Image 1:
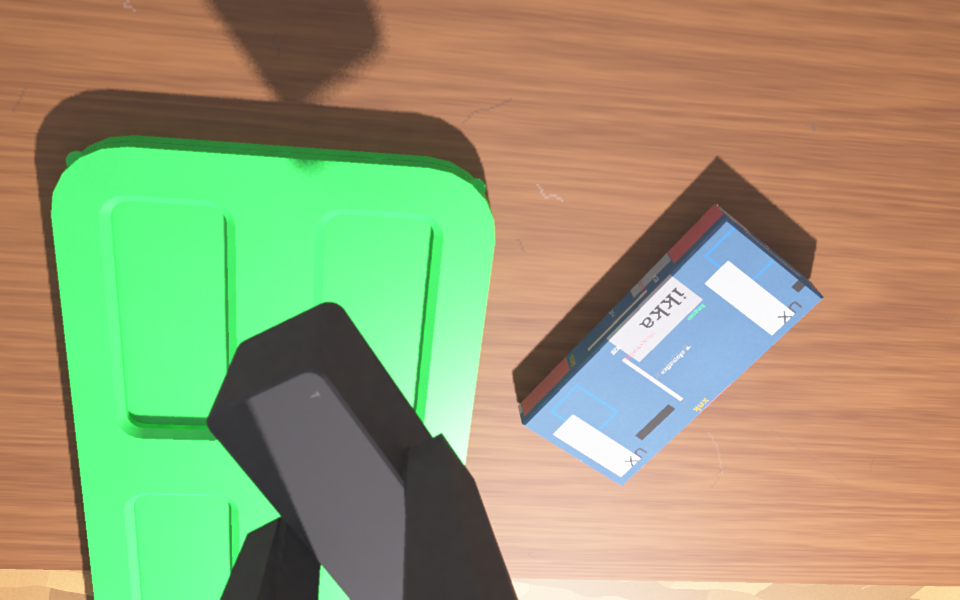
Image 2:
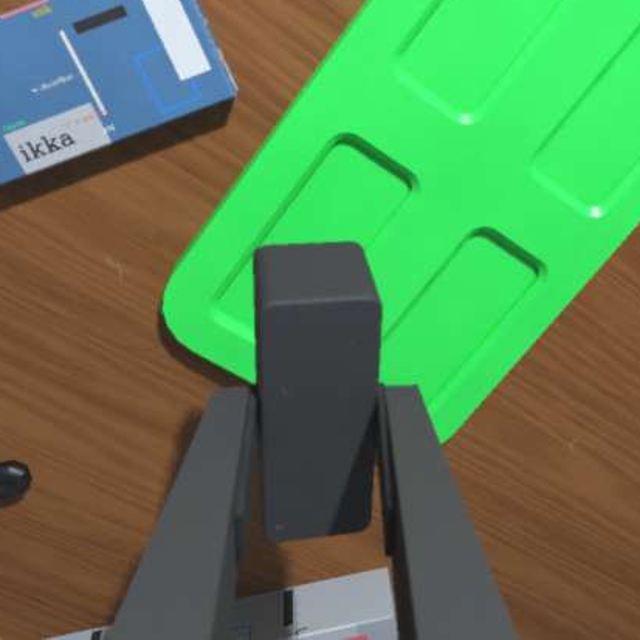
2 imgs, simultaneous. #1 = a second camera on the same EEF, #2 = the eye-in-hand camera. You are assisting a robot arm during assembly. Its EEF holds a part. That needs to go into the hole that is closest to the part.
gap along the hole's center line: 45.3 mm
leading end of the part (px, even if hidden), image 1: [368, 437]
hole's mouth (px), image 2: [313, 249]
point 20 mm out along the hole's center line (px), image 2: [315, 284]
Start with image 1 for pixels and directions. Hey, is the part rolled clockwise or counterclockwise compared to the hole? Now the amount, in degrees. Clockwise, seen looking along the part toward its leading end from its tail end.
35° counterclockwise
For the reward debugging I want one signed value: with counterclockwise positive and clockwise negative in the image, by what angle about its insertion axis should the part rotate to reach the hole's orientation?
-35°
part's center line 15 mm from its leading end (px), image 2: [315, 405]
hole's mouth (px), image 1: [372, 336]
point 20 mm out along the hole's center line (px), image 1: [373, 385]
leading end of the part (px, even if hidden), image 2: [308, 361]
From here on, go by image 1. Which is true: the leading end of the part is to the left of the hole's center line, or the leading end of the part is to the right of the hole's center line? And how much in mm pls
1.0 mm left
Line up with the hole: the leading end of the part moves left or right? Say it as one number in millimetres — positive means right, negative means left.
+1.0
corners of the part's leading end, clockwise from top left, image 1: [234, 346], [334, 298], [488, 518], [396, 555]
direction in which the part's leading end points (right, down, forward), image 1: [0.00, -0.48, 0.88]
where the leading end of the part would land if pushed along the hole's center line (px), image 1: [368, 315]
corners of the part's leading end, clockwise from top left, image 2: [254, 246], [361, 241], [353, 458], [260, 468]
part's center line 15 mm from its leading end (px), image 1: [358, 489]
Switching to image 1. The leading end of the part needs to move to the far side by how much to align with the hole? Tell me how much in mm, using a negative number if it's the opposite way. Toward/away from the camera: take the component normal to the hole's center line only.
+5.6
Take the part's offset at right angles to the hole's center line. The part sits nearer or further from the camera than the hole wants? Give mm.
Nearer, 5.6 mm.
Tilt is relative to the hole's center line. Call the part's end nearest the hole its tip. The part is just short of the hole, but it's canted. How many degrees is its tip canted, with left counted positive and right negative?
-6°
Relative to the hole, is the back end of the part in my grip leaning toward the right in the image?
No
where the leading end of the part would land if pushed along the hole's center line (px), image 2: [305, 268]
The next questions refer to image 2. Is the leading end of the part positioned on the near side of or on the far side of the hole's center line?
far side
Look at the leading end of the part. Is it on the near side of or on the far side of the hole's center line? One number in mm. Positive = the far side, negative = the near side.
+5.2
